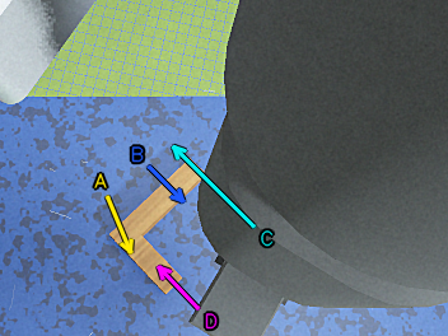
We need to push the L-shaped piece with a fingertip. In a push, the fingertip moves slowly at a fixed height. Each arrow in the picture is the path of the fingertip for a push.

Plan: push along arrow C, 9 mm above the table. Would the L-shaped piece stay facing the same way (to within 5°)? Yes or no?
No
